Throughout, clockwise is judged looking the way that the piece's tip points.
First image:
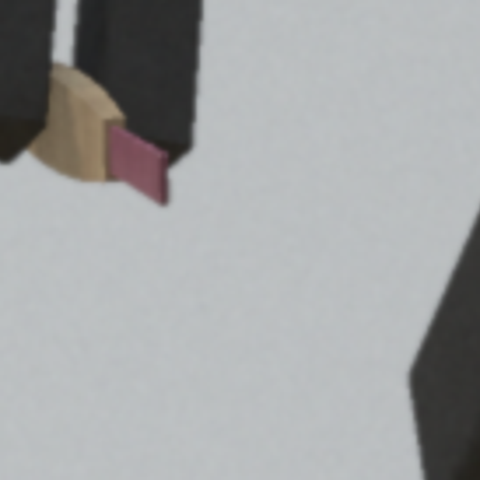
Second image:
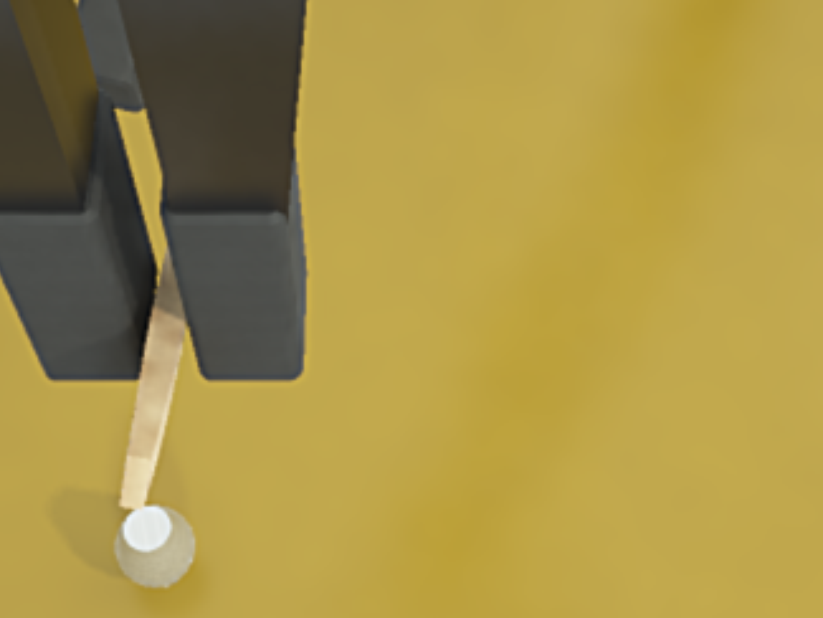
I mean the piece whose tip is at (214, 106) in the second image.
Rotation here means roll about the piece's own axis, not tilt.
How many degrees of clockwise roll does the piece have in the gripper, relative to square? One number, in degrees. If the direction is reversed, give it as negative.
13
